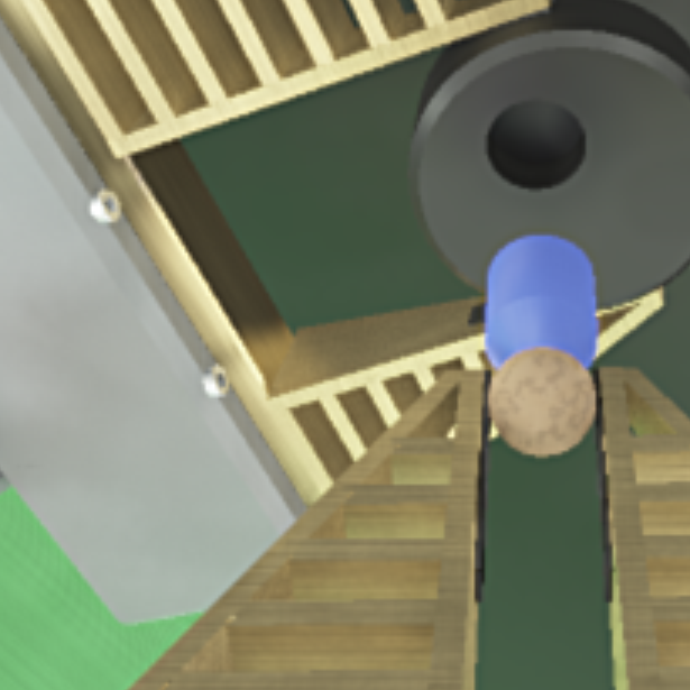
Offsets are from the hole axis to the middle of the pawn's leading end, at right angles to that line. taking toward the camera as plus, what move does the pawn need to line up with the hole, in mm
+10 mm
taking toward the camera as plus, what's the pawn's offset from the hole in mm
-10 mm
